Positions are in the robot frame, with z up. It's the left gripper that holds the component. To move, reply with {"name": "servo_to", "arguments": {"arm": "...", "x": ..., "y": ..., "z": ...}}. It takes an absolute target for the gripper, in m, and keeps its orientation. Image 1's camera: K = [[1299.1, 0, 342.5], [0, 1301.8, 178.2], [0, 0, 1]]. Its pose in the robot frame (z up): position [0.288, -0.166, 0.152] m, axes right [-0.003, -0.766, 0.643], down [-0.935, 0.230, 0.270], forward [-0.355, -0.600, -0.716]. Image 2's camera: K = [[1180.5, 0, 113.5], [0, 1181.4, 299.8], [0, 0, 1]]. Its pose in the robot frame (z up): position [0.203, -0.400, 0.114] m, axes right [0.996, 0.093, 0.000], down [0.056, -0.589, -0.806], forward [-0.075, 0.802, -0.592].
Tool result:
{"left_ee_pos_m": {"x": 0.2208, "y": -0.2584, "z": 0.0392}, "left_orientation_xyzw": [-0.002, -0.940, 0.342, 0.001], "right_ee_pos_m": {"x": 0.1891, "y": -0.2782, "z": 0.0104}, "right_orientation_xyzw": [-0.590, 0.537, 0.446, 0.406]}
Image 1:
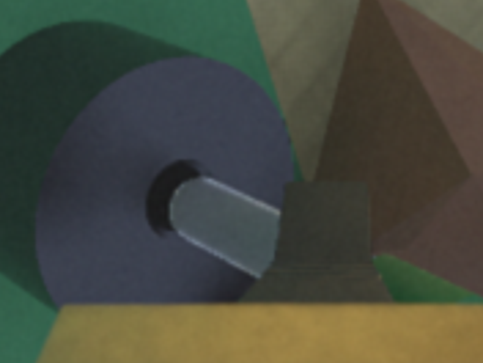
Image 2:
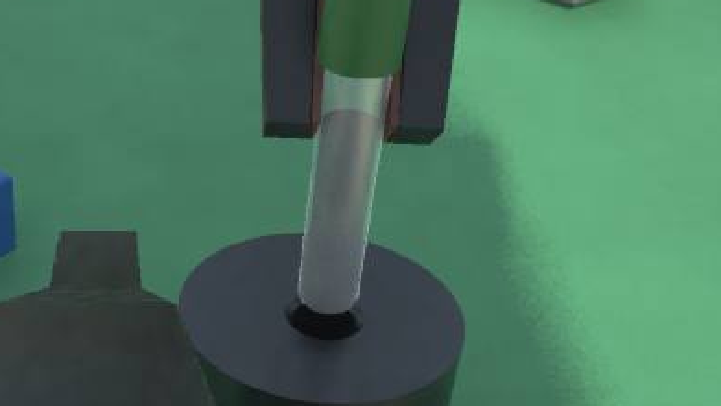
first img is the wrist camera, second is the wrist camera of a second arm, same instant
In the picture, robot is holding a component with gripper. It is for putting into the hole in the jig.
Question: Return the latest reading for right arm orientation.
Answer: [-0.590, 0.537, 0.446, 0.406]
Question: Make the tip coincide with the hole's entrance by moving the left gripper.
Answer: {"name": "servo_to", "arguments": {"arm": "left", "x": 0.2208, "y": -0.2584, "z": 0.0359}}
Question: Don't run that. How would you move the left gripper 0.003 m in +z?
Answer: {"name": "servo_to", "arguments": {"arm": "left", "x": 0.2208, "y": -0.2584, "z": 0.0422}}
